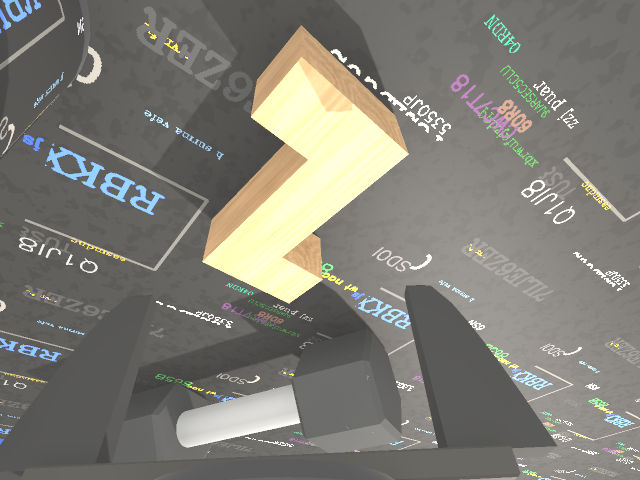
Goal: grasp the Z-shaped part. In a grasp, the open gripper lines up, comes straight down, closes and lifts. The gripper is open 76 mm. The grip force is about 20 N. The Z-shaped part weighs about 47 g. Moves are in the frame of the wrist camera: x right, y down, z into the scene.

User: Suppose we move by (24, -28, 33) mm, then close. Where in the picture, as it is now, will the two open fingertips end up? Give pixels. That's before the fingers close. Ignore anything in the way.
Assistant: (253, 213) and (449, 206)

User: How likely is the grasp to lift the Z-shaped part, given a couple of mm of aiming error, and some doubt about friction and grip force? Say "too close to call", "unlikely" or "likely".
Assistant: unlikely

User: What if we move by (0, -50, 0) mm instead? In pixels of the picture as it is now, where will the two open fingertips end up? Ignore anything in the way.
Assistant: (154, 134) and (405, 127)

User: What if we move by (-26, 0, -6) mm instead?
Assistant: (55, 302) and (320, 292)
